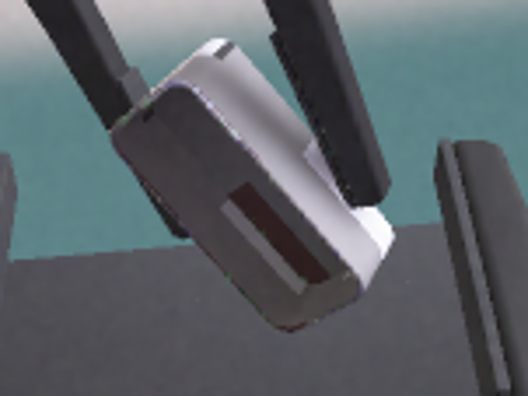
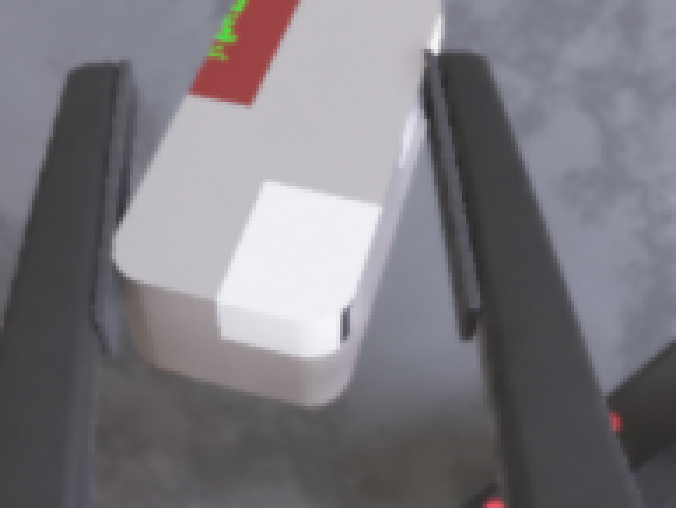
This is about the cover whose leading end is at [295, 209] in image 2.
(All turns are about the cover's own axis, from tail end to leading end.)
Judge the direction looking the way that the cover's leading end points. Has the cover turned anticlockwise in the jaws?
No
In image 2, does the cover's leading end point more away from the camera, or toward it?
Away
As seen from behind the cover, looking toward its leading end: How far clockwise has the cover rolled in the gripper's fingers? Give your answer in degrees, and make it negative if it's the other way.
19
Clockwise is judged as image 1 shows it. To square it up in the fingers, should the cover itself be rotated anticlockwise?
No
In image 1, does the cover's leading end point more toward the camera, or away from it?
Toward
